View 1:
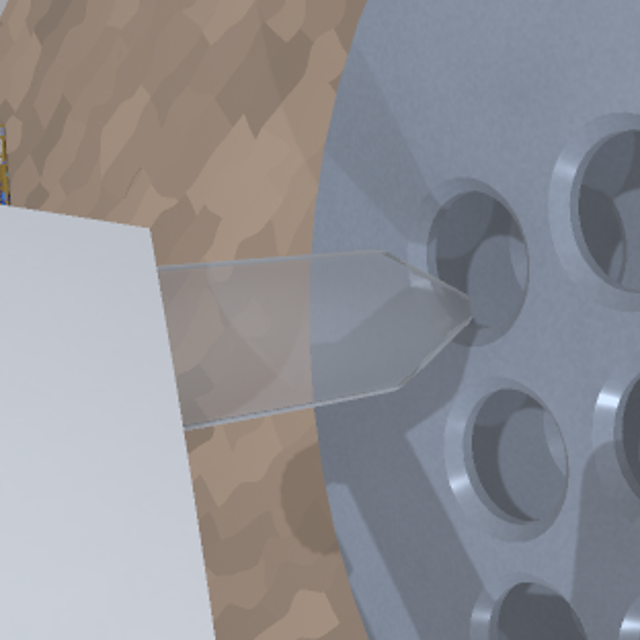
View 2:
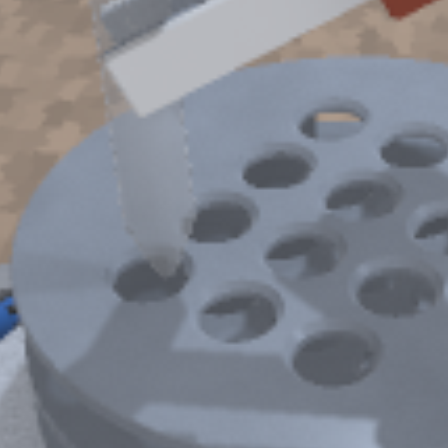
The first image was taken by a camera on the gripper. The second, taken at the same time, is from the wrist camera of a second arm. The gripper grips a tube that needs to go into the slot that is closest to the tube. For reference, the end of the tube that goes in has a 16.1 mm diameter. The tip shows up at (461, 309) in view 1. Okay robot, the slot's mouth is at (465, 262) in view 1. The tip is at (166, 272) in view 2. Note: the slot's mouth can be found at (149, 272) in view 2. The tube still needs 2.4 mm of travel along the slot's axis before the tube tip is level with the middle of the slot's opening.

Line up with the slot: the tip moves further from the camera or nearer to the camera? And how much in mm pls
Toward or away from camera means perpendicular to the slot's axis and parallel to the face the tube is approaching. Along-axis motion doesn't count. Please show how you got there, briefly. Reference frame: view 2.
View 2: tip at (166, 272), slot at (149, 272)
View 1: tip at (461, 309), slot at (465, 262)
Let g be the gap along the axis, d the offset away from view 2's camera, and s the offset to the right in view 2
s ≈ 3.9 mm
In view 2 it looks -0.5 mm out along the axis: 0.79 g + 0.61 d = -0.5
In view 1 it looks 1.3 mm out along the axis: 0.68 g - 0.47 d - 0.56 s = 1.3
Solving: g = 2.4 mm, d = -3.9 mm
Answer: 3.9 mm further

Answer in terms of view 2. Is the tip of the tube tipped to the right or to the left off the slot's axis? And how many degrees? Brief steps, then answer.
Tip at (166, 272)
50 mm back along its center line: (139, 75)
If it were straight, that would be at (140, 80)
The difference has a component of 0.1 px to the left
At about 4.8 px/mm, that's 0.1 / 4.8 = 0.0 mm
Its tail end leans asin(0.0 / 50) = 0° that way
Answer: 0°

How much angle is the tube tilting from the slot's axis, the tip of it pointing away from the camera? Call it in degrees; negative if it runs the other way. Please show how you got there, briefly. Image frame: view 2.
If it were straight, the tube would be seen about 52° from end-on
It's seen about 55° from end-on
Its tail end leans 55 - 52 = 3° further from the camera, so its tip points nearer to the camera
Answer: -3

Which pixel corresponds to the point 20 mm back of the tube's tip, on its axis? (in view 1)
(340, 326)

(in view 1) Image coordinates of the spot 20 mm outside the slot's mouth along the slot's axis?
(344, 280)

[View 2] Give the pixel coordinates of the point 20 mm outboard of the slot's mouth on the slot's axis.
(138, 200)

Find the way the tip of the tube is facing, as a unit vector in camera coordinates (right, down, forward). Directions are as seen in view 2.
[0.11, 0.91, 0.41]

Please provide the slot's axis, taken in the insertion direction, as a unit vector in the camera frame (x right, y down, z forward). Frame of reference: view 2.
[0.10, 0.89, 0.45]

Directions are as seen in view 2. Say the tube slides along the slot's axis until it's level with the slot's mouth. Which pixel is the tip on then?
(167, 280)

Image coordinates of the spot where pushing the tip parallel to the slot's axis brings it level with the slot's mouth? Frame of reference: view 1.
(474, 306)
